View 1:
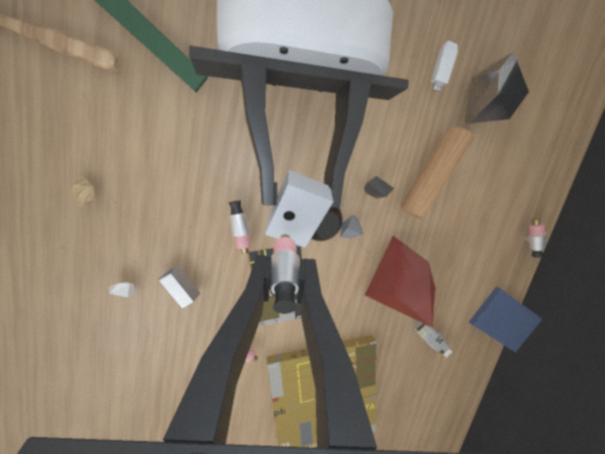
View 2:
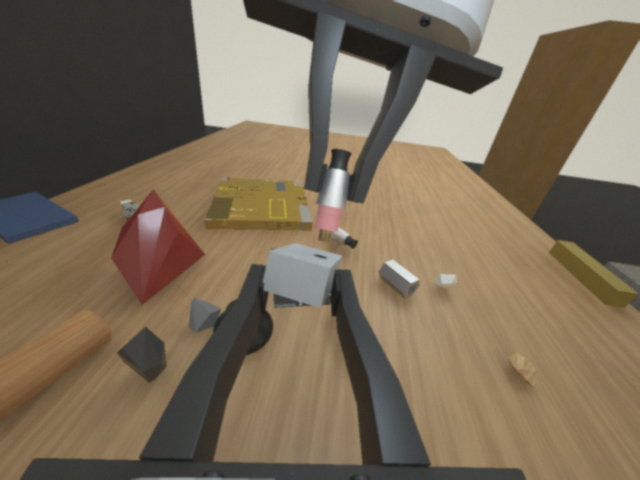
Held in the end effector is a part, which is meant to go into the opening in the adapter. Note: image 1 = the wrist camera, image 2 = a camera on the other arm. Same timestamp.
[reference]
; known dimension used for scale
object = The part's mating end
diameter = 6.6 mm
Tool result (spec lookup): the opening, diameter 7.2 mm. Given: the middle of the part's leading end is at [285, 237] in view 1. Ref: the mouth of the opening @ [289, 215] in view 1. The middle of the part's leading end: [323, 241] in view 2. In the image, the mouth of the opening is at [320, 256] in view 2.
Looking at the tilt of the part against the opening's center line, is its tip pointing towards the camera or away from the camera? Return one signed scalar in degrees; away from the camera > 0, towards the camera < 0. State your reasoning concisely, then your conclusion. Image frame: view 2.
If it were straight, the part would be seen about 83° from end-on
It's seen about 84° from end-on
Its tail end leans 84 - 83 = 1° away from the camera, so its tip points towards the camera
Final answer: -1
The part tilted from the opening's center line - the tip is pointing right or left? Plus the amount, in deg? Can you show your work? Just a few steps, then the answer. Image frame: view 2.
Tip at [323, 241]
30 mm back along its center line: [334, 187]
If it were straight, that would be at [336, 187]
The difference has a component of 2.3 px left
At about 1.83 px/mm, that's 2.3 / 1.83 = 1.3 mm
Its tail end leans asin(1.3 / 30) = 2° that way, so its tip points right
Final answer: 2 deg right
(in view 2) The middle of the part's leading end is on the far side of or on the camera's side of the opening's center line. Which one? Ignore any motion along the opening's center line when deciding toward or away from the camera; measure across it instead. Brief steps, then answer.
View 2: tip at [323, 241], opening at [320, 256]
View 1: tip at [285, 237], opening at [289, 215]
Let g be the gap along the axis, d the offset away from view 2's camera, and s the offset to the right in view 2
s ≈ -0.2 mm
In view 2 it looks 8.7 mm out along the axis: 0.98 g + 0.18 d = 8.7
In view 1 it looks 13.8 mm out along the axis: 0.58 g + 0.8 d - 0.15 s = 13.8
Solving: g = 6.6 mm, d = 12.4 mm
Final answer: Far side
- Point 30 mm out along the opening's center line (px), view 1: [287, 249]
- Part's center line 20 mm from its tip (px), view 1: [285, 261]
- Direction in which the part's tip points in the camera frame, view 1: [-0.04, -0.64, 0.77]
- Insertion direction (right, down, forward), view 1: [-0.01, -0.62, 0.79]
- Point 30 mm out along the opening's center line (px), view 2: [334, 199]
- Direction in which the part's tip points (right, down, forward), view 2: [-0.19, 0.98, 0.10]
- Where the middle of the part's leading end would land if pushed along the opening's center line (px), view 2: [320, 252]
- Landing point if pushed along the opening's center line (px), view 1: [285, 231]
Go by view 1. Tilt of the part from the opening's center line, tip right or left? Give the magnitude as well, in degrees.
2 deg left
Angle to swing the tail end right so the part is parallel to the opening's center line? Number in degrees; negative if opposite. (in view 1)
-2
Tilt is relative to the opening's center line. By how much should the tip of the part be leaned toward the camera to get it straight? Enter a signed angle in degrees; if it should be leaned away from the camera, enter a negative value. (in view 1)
-2°
